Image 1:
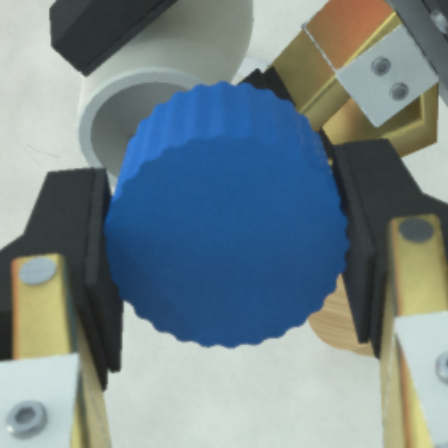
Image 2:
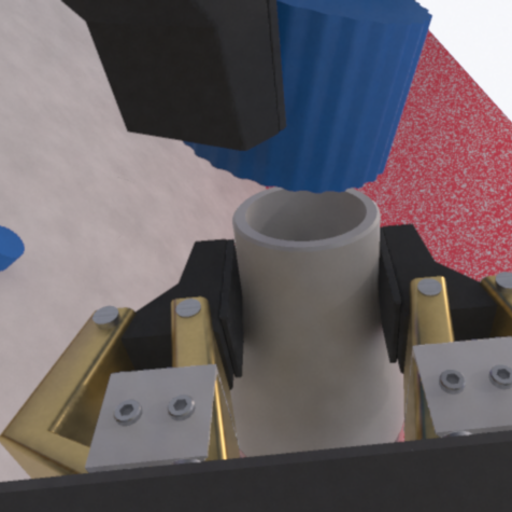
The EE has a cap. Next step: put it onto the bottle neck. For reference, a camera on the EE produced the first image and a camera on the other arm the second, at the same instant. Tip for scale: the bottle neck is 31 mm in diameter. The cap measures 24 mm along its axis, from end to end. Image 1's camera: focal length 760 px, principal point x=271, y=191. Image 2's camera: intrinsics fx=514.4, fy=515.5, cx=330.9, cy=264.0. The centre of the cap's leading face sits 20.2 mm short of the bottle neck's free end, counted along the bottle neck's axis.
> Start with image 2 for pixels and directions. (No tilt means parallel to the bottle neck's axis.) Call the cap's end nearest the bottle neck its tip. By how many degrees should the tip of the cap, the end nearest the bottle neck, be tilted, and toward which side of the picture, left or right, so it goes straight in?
13° to the right
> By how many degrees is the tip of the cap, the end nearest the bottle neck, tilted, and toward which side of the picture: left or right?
13° to the left
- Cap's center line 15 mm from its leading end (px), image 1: x=227, y=221
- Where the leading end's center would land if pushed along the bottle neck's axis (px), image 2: x=292, y=242
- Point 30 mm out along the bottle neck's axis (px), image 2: x=298, y=59
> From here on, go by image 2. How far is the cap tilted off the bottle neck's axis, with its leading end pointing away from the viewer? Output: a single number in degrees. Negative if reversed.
6
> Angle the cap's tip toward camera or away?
toward
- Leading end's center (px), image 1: x=226, y=180
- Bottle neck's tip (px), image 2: x=306, y=211
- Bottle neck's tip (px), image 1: x=157, y=138
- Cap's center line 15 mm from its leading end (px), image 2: x=301, y=45
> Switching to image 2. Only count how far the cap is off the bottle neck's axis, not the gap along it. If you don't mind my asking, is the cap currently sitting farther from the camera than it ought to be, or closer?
closer
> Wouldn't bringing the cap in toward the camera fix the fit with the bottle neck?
No
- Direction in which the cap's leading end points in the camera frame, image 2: [-0.22, 0.77, 0.59]
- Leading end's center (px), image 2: x=285, y=137
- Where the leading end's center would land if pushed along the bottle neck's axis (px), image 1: x=219, y=113
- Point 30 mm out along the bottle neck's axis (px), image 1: x=157, y=245
